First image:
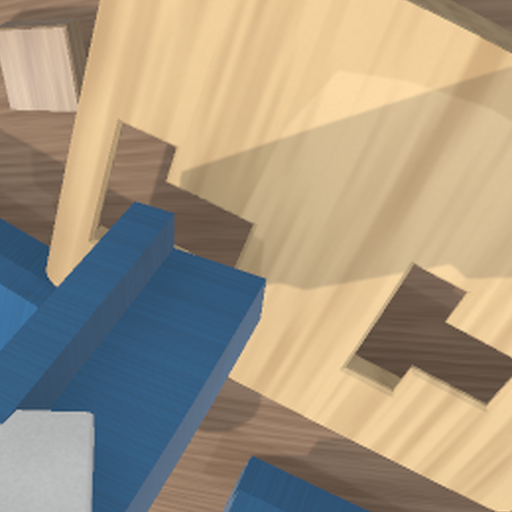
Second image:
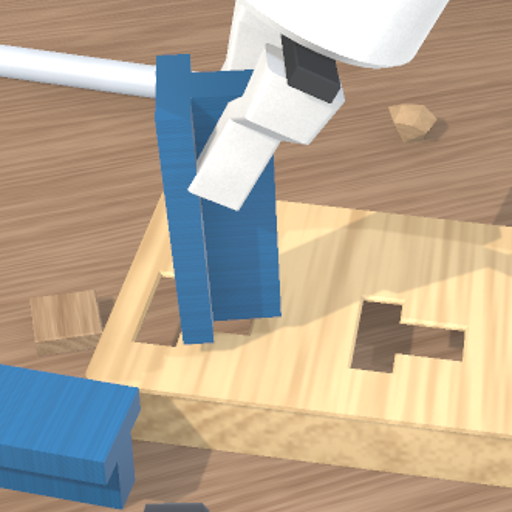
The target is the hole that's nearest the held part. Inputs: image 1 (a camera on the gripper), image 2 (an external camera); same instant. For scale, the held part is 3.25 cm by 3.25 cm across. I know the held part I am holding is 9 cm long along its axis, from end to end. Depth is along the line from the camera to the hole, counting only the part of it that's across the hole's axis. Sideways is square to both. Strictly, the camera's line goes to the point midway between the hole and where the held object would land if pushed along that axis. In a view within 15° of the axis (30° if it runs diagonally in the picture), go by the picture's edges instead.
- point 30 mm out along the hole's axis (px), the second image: (197, 242)
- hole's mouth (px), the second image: (200, 311)
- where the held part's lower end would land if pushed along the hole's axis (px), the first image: (211, 257)
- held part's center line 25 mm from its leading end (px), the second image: (227, 251)
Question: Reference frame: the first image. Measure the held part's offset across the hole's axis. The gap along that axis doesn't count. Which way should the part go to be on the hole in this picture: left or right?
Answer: left
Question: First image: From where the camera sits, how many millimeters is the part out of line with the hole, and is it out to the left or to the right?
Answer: 13 mm, to the right
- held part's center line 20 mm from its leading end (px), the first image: (158, 333)
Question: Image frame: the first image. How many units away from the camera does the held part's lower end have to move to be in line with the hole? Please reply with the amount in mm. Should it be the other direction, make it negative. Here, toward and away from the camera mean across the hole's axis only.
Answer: -3
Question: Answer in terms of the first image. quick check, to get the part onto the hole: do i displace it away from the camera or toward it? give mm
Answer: toward the camera, 3 mm
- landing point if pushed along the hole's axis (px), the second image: (232, 325)
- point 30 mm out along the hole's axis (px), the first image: (114, 291)
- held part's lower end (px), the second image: (231, 306)
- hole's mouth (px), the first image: (171, 218)
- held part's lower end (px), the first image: (198, 277)
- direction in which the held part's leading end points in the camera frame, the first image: [0.49, -0.58, 0.65]
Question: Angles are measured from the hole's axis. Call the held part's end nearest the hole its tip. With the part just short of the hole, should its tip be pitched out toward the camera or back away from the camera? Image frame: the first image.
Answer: Back away from the camera
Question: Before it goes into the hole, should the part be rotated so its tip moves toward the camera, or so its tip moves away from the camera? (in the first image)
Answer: It should be rotated so its tip moves away from the camera.
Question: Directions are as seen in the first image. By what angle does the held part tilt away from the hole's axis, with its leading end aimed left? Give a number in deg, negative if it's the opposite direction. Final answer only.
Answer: -1
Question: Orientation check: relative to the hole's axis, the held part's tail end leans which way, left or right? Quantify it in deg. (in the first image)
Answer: 1 deg left
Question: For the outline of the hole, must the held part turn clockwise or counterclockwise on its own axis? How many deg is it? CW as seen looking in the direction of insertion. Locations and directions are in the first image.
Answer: 13 deg clockwise
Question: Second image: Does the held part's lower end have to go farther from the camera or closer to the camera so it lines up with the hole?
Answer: farther
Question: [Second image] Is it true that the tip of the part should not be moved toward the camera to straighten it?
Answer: No
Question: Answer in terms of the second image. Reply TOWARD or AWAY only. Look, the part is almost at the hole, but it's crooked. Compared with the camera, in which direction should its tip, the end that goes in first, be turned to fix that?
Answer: TOWARD
